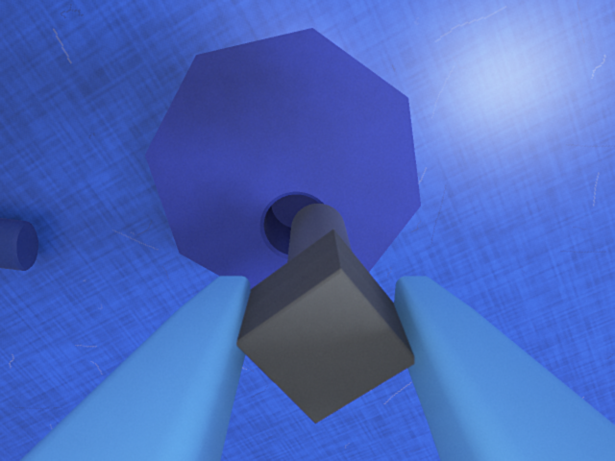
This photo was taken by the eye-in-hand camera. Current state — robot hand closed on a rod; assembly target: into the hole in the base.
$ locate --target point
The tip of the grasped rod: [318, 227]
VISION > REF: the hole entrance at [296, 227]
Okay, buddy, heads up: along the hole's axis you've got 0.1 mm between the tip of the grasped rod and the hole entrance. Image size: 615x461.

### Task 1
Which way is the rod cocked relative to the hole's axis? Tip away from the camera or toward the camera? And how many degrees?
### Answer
0°
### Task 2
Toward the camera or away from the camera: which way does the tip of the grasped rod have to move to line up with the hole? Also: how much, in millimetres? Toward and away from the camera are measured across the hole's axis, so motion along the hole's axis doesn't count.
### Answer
toward, 0.2 mm
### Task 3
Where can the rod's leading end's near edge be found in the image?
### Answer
[318, 206]
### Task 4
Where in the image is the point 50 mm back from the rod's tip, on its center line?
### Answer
[322, 288]
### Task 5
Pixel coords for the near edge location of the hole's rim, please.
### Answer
[296, 195]
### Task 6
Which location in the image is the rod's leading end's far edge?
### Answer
[317, 248]
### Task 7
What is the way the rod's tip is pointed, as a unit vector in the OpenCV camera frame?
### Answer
[0.00, -0.34, 0.94]
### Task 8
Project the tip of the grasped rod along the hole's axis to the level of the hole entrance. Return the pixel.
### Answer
[317, 227]
